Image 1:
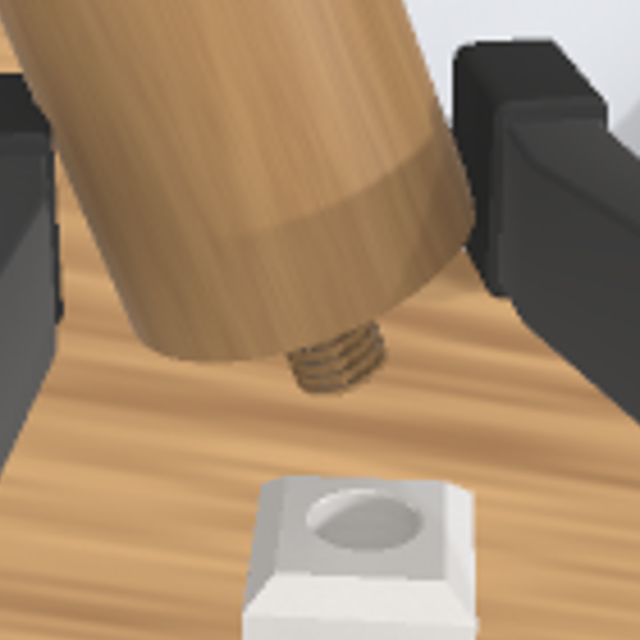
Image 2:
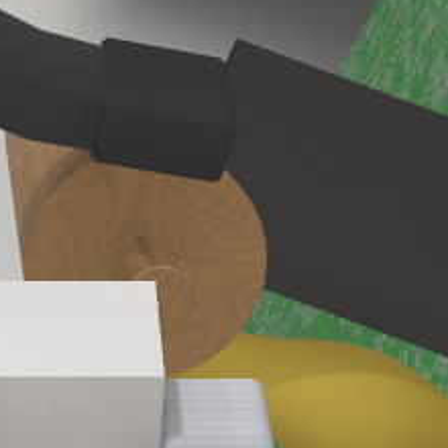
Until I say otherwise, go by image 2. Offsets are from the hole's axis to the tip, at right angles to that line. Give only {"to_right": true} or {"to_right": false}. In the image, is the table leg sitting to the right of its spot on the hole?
{"to_right": true}

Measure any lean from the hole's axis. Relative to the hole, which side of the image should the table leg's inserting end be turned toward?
Left

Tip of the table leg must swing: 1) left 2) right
1

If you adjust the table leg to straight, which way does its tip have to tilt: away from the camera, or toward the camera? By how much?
Away from the camera, 18 degrees

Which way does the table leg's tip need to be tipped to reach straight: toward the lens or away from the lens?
Away from the lens, by 18°.

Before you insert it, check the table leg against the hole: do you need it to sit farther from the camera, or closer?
Closer

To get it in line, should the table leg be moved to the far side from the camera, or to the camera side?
To the camera side, 2.9 mm.

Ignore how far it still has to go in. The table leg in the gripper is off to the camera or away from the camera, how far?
Away from the camera, 2.9 mm.
